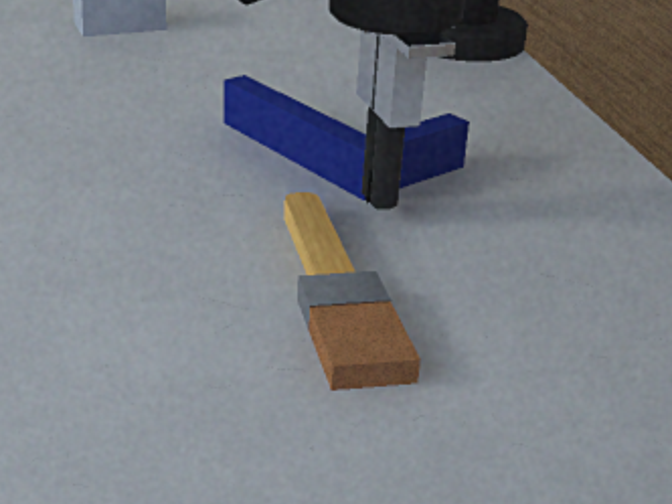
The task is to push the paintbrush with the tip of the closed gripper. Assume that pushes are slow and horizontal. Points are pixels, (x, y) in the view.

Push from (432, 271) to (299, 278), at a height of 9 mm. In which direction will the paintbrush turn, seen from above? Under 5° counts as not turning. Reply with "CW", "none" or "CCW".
CCW
